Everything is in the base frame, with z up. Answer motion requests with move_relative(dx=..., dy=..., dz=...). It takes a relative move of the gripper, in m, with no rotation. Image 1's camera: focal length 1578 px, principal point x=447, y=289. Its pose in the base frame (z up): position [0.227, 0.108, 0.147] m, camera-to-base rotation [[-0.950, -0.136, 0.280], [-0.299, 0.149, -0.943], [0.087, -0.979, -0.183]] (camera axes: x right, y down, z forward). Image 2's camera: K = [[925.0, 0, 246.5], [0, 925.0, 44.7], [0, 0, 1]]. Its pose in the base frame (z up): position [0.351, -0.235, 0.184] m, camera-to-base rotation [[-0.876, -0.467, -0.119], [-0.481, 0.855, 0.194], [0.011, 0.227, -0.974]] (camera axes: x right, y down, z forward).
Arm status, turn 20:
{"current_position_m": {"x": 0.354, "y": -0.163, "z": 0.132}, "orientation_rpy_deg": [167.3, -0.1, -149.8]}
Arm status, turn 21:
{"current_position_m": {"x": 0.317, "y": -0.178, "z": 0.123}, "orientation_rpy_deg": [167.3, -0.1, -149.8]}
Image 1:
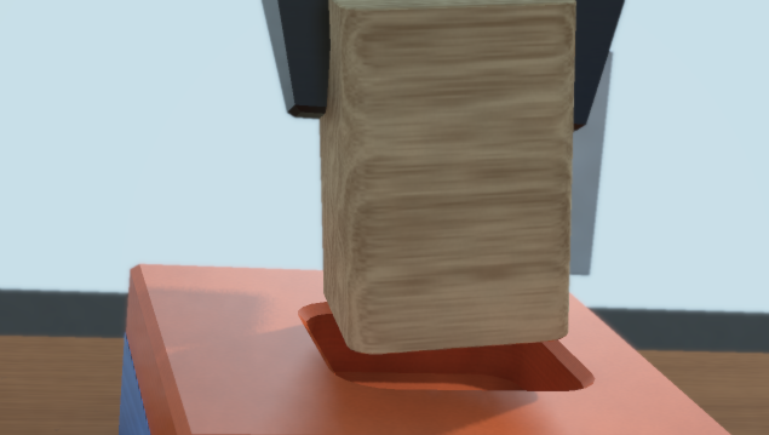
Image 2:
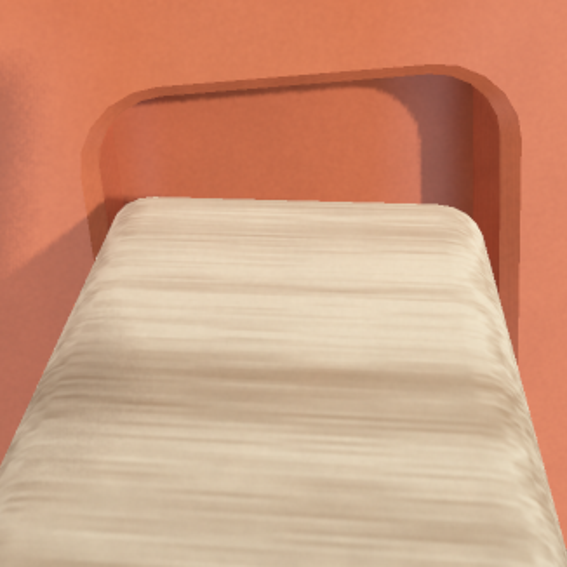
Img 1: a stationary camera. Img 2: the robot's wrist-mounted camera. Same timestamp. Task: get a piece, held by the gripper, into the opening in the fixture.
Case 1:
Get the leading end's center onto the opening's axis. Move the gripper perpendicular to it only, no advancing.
move_relative(dx=0.001, dy=-0.006, dz=0.001)
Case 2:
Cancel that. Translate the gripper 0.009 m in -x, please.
move_relative(dx=-0.009, dy=0.000, dz=0.000)
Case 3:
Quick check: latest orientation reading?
[167.3, -0.1, -149.8]
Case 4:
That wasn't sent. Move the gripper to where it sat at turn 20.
move_relative(dx=0.037, dy=0.015, dz=0.009)
